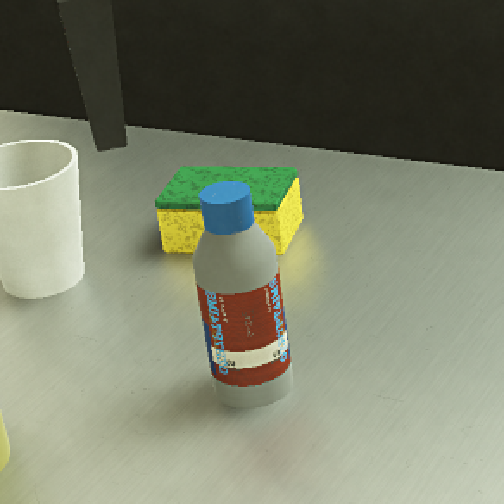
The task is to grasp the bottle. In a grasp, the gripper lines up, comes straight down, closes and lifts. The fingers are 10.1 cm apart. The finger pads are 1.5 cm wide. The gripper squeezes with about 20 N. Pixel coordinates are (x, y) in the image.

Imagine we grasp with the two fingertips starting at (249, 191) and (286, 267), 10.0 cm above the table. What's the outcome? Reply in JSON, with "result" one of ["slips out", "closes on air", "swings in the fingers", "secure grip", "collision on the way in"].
{"result": "slips out"}
